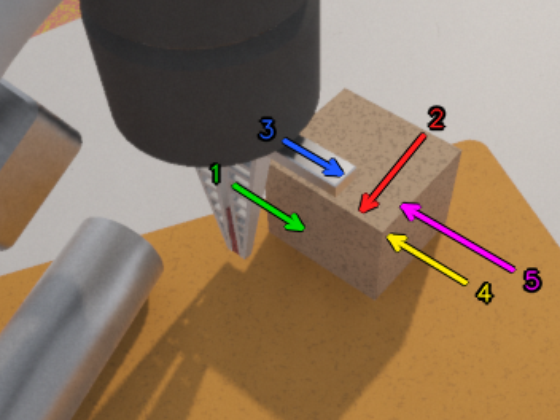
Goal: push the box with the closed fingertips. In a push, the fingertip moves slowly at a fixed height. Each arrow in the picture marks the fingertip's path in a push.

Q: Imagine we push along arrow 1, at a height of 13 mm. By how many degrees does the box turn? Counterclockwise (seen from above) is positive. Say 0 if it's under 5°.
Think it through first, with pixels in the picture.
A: The push goes from [234, 185] to [301, 228].
In the picture, it goes mostly right.
The center of mass is at [359, 193]. Projected to the push's height, it's at [358, 208].
The push's line passes below the center of mass.
Pushing right, below the center of mass, turns it counterclockwise.
Answer: 28
